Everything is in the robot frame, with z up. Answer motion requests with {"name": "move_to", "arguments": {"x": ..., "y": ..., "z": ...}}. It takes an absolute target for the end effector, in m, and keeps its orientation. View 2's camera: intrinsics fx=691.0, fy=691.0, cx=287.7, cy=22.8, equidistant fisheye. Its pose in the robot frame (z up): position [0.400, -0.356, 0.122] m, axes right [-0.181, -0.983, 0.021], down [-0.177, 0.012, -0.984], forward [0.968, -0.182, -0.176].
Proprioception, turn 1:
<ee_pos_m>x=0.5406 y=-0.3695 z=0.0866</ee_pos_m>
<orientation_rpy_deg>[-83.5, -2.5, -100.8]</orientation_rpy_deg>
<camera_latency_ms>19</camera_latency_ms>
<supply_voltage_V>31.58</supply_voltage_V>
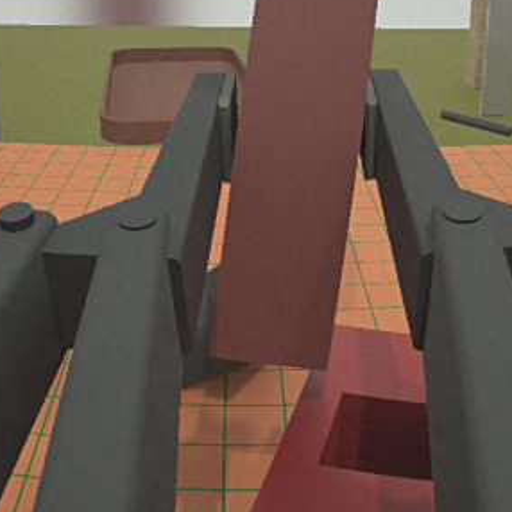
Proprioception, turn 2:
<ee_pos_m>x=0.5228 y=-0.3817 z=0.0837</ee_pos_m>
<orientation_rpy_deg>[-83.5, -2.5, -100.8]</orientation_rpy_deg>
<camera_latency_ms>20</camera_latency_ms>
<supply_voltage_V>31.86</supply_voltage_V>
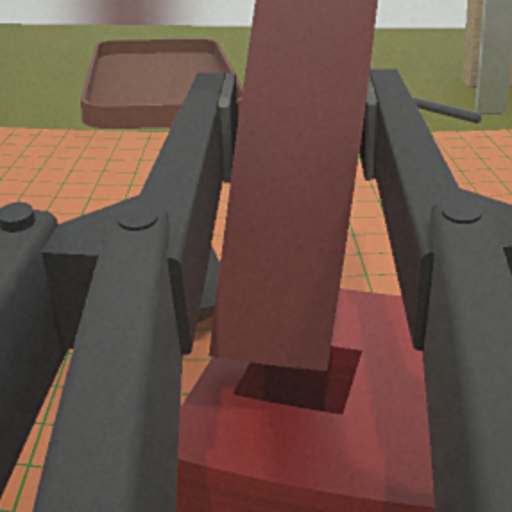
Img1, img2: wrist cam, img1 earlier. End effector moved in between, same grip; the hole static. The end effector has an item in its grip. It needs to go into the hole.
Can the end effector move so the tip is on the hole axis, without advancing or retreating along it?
{"name": "move_to", "arguments": {"x": 0.5235, "y": -0.3881, "z": 0.0837}}
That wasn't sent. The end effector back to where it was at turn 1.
{"name": "move_to", "arguments": {"x": 0.5406, "y": -0.3695, "z": 0.0866}}
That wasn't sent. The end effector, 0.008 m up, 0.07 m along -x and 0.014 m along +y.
{"name": "move_to", "arguments": {"x": 0.4528, "y": -0.3677, "z": 0.0917}}
